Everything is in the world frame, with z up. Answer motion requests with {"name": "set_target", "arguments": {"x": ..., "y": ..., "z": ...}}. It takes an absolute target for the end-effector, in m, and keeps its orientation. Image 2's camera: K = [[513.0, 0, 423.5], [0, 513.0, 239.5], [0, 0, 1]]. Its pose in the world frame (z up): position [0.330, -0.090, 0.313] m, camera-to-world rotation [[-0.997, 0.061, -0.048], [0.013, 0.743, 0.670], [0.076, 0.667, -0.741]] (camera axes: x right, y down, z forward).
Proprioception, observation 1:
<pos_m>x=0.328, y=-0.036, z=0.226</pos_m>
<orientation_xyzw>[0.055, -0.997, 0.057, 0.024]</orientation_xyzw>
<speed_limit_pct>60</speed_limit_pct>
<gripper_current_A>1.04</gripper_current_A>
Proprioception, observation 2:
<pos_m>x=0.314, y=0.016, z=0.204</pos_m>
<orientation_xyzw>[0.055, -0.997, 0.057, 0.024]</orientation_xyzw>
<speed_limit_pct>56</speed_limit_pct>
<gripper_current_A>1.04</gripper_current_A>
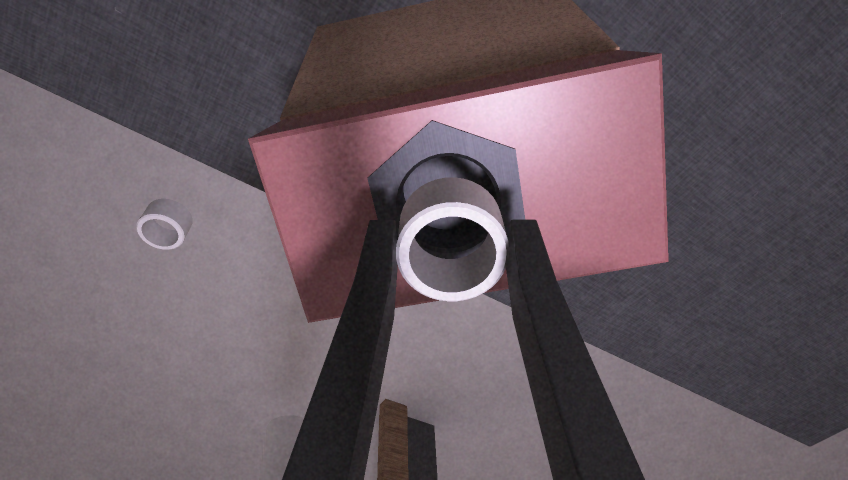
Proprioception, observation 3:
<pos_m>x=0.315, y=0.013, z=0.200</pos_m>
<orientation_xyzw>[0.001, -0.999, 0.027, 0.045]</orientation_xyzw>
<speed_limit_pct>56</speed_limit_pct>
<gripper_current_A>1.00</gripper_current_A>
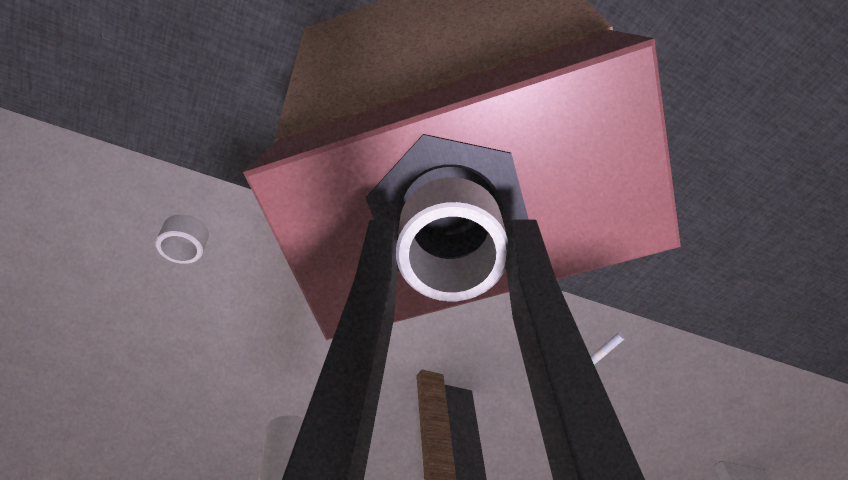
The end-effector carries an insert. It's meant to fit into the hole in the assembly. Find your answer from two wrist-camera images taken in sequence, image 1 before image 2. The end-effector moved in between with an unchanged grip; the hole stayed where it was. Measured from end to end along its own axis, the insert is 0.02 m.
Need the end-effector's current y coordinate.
0.013 m

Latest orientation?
[0.001, -0.999, 0.027, 0.045]
